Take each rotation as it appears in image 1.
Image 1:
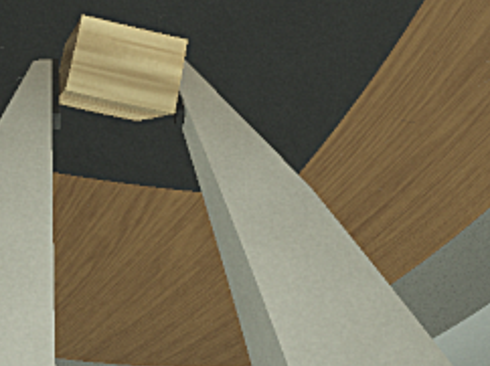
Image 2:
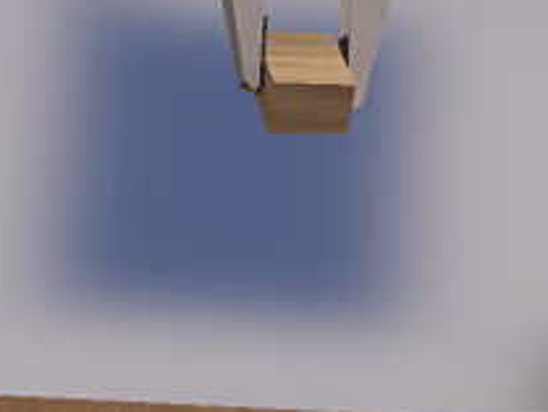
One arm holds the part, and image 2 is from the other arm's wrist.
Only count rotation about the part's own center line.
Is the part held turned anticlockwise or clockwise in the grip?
clockwise
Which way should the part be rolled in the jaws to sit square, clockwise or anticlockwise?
anticlockwise
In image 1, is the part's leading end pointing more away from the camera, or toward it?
away
